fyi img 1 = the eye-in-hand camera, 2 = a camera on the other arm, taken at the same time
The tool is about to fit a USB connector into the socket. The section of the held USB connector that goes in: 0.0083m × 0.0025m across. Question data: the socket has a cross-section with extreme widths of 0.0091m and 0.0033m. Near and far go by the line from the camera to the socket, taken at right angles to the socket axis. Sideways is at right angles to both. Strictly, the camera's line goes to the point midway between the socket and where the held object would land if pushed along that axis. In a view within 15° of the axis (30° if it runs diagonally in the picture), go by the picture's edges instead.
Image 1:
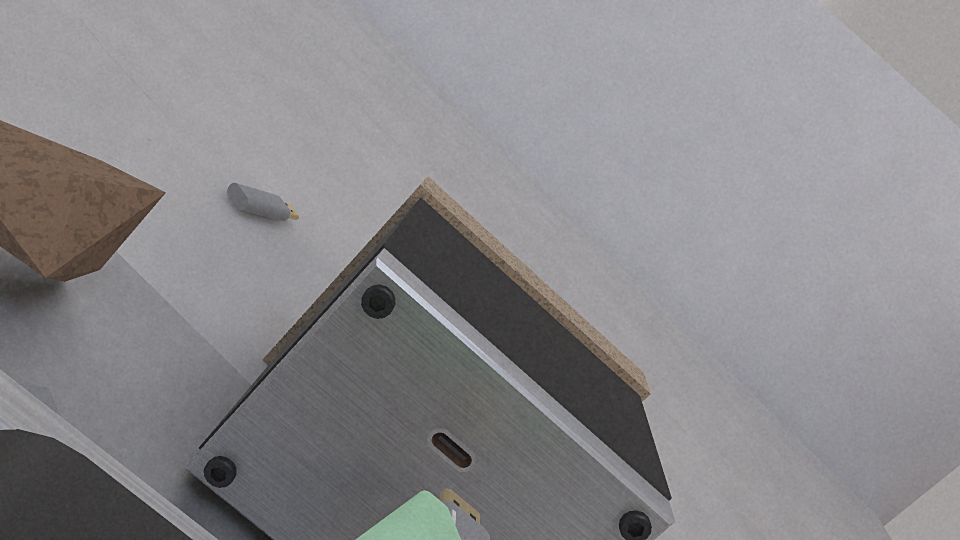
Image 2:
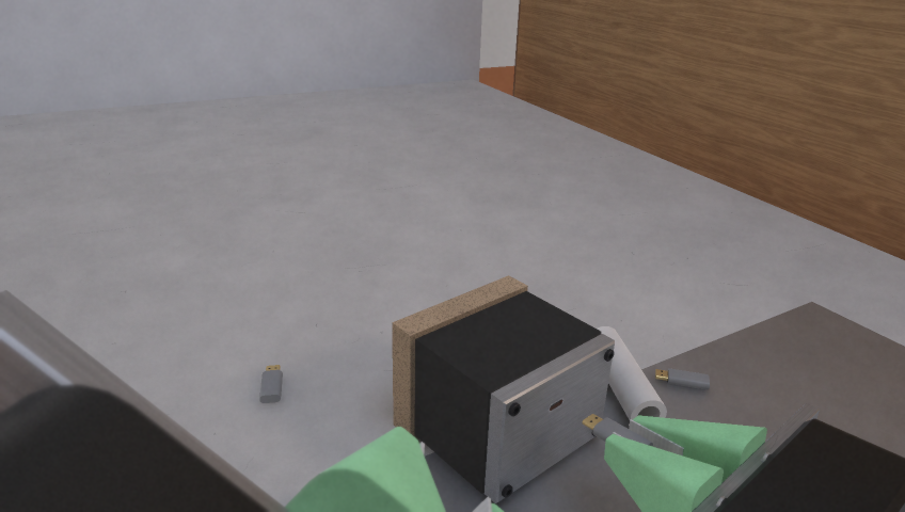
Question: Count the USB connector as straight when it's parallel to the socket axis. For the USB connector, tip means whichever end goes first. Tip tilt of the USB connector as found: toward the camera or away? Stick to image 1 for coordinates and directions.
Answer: As found, the tip is tilted 3° away from the camera.
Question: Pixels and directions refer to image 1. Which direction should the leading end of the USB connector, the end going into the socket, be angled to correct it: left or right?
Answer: right
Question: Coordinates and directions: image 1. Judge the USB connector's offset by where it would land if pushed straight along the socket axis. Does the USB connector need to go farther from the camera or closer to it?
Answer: Closer to the camera, by 1.8 mm.
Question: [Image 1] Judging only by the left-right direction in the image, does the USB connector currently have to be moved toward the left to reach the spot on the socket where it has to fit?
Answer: Yes
